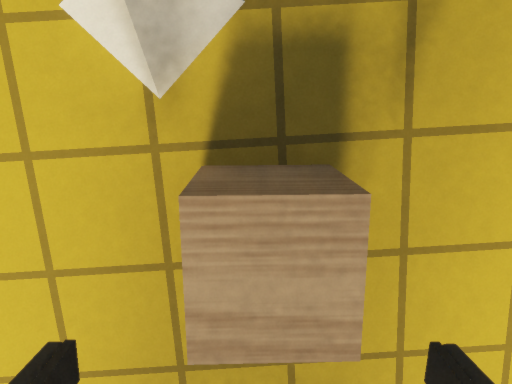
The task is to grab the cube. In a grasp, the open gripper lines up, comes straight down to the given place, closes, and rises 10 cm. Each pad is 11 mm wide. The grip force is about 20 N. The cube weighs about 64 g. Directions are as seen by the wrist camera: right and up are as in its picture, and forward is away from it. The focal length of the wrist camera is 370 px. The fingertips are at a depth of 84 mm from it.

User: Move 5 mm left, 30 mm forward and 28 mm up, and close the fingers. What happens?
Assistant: It's held firmly, and lifts cleanly.

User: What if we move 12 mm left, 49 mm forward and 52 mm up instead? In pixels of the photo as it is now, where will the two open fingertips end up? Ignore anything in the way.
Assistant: (109, 151) and (329, 156)

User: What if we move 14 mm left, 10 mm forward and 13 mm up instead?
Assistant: (44, 290) and (354, 293)
